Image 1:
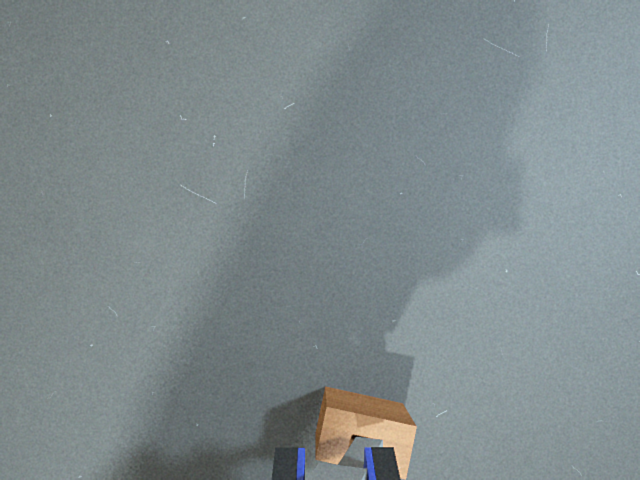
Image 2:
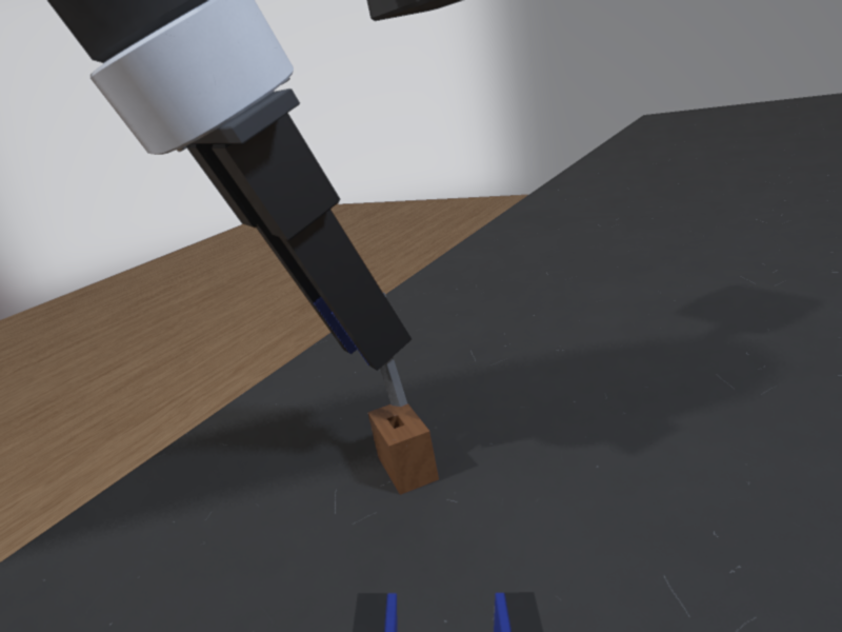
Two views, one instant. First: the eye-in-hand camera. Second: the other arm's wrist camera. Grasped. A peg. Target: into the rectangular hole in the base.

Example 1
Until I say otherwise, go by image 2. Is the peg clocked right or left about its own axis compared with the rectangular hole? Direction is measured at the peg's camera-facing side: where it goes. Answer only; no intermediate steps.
Right
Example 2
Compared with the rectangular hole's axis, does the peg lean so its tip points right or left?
Right
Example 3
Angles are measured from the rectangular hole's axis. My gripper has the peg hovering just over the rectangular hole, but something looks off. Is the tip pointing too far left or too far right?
Too far right.
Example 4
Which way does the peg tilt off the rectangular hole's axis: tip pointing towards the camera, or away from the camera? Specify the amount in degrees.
17° towards
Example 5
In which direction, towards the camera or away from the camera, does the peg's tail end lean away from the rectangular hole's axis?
Away
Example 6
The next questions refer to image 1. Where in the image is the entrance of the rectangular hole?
(364, 444)
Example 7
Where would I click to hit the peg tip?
(369, 444)
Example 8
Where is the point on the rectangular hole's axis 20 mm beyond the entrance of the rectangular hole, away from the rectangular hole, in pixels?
(370, 469)
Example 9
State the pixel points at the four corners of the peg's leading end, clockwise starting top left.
(355, 436), (382, 439), (383, 451), (355, 448)
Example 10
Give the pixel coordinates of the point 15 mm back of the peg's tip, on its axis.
(360, 459)
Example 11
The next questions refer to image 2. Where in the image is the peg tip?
(399, 404)
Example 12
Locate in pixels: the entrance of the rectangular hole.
(395, 421)
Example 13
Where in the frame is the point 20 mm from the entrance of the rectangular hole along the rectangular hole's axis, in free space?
(387, 385)
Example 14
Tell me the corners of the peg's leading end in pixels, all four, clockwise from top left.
(391, 405), (398, 402), (407, 403), (400, 406)
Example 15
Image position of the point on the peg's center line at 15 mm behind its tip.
(390, 375)
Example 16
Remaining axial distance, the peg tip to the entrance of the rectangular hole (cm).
0.8 cm
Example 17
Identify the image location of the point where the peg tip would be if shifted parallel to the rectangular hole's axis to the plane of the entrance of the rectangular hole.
(402, 419)
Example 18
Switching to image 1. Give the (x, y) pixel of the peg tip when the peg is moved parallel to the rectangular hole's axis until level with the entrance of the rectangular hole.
(366, 435)
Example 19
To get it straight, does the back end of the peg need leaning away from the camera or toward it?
Away from the camera
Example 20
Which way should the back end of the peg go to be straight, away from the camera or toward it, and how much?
Away from the camera, 7 degrees.
